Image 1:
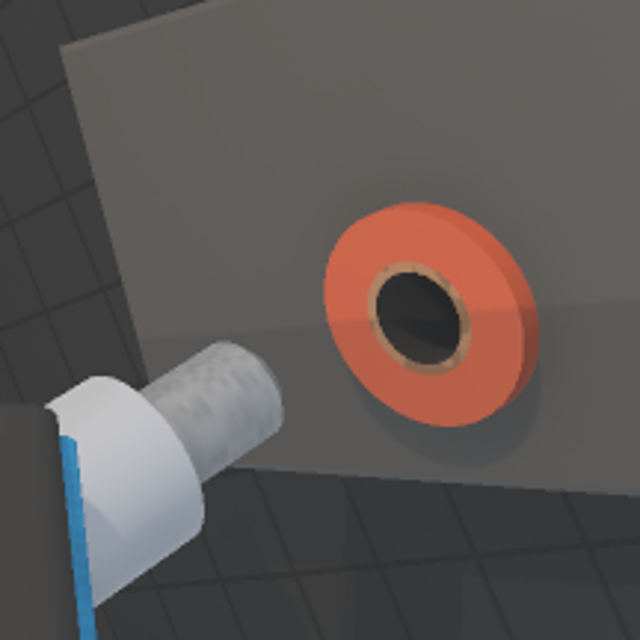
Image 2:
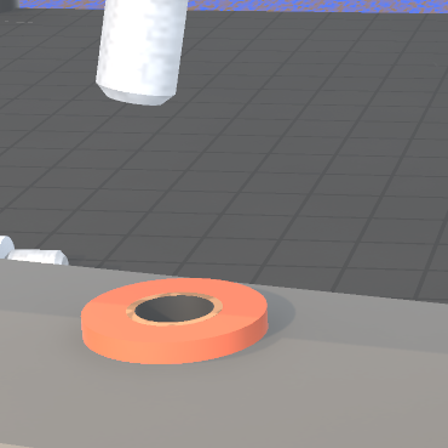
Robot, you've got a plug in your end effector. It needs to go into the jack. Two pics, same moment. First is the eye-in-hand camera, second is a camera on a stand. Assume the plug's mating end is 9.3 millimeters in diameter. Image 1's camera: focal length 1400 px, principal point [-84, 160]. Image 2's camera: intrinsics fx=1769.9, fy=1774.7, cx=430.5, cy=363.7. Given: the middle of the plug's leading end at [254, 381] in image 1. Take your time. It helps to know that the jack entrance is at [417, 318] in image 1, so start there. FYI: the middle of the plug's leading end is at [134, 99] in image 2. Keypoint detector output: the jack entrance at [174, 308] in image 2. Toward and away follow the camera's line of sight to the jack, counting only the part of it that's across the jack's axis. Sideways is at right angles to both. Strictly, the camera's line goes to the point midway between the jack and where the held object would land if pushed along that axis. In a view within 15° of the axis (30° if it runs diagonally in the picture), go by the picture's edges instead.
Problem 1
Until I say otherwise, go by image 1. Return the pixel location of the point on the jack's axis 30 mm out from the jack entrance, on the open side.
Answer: [219, 417]

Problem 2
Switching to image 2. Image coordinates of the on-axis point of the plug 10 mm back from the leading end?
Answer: [145, 13]

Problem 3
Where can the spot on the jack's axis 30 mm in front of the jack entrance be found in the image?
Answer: [157, 68]

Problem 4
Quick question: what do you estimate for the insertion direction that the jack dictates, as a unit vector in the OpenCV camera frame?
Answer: [0.01, 0.93, 0.38]

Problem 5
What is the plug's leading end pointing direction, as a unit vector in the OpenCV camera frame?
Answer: [-0.17, 0.95, 0.27]

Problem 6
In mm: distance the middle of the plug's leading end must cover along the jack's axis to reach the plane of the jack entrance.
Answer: 26.7 mm

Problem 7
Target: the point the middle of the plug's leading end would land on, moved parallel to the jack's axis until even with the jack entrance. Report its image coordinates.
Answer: [150, 313]

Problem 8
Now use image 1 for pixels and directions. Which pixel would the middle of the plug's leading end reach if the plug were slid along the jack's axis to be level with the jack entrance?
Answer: [429, 295]

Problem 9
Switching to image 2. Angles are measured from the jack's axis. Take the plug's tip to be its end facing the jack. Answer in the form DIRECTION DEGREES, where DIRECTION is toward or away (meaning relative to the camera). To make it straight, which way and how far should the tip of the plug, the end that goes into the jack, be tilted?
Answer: away 5

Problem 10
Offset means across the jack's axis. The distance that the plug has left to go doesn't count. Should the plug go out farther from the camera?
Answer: Yes

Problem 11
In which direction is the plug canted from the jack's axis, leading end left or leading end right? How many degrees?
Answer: left, 11°

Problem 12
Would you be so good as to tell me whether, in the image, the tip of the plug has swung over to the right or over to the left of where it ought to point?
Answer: It has swung 11° over to the left.
